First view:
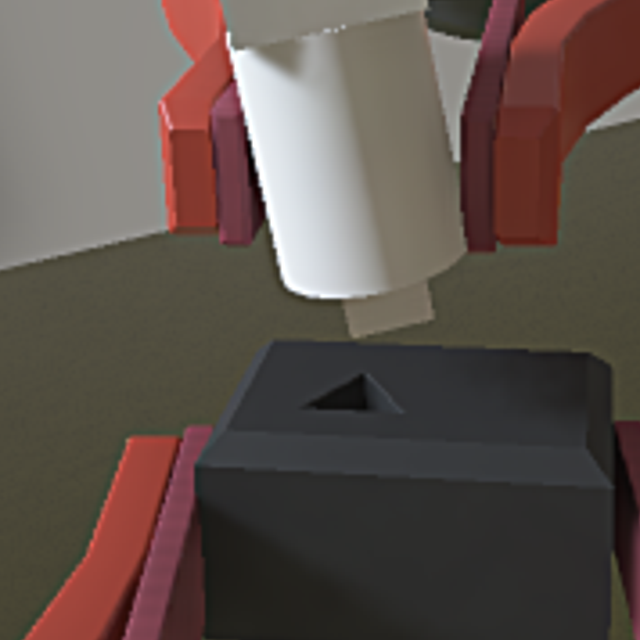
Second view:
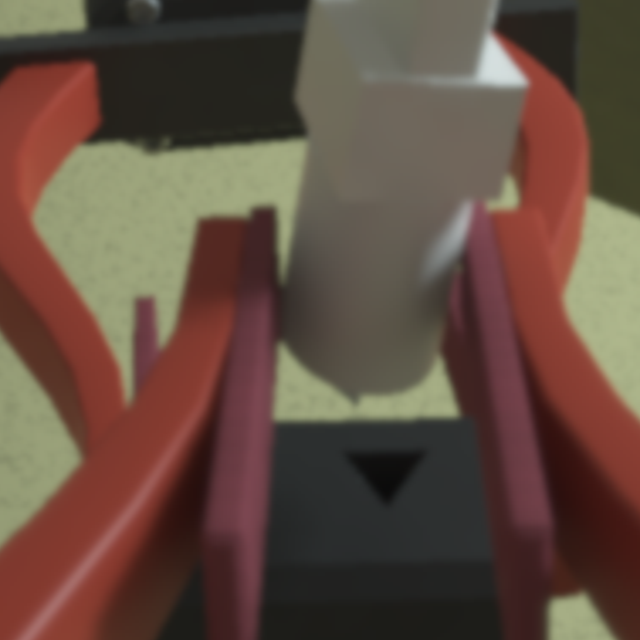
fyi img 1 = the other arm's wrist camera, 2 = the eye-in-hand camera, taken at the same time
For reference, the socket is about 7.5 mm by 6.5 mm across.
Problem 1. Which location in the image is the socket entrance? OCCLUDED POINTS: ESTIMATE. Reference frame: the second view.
[385, 469]
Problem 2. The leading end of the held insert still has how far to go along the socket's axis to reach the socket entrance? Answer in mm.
7.3 mm
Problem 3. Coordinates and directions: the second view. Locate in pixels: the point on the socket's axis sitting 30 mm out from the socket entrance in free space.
[377, 161]
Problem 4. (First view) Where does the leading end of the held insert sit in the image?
[390, 321]
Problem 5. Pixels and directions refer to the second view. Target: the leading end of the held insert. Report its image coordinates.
[347, 380]
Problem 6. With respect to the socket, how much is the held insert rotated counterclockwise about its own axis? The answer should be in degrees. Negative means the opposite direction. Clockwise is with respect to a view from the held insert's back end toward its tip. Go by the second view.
+15
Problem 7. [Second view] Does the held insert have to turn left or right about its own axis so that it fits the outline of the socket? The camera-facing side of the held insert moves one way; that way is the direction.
left
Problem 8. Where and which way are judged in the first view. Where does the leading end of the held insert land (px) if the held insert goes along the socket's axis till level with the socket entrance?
[391, 413]
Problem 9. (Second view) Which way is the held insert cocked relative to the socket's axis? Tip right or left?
left
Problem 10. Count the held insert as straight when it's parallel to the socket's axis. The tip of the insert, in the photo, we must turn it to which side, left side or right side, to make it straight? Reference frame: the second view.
right
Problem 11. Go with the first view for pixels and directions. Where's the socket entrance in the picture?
[356, 397]
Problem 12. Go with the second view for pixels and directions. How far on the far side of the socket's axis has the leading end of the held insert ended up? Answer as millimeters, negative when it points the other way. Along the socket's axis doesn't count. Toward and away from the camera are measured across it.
+2.5
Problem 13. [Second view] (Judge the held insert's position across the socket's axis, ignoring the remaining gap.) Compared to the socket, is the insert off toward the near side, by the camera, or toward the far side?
Toward the far side, 2.5 mm.
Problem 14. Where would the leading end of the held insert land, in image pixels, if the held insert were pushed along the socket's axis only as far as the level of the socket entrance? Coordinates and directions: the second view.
[349, 449]
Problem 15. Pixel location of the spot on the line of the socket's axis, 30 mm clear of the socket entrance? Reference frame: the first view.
[347, 3]
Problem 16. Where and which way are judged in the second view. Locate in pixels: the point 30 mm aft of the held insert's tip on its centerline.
[408, 68]
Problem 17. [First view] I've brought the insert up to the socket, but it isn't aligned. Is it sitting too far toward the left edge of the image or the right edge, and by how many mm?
The right edge, 2.6 mm
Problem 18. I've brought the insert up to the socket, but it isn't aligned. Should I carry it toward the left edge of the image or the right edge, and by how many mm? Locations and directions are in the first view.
The left edge, 2.6 mm
